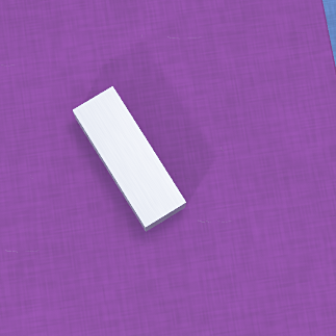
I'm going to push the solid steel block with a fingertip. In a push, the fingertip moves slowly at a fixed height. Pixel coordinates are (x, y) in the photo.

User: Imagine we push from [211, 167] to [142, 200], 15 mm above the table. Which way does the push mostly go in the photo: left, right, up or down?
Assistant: left

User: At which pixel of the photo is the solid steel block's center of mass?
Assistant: [129, 159]

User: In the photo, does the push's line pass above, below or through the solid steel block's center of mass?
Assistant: Below it

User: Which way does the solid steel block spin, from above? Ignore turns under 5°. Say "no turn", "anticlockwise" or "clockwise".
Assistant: clockwise
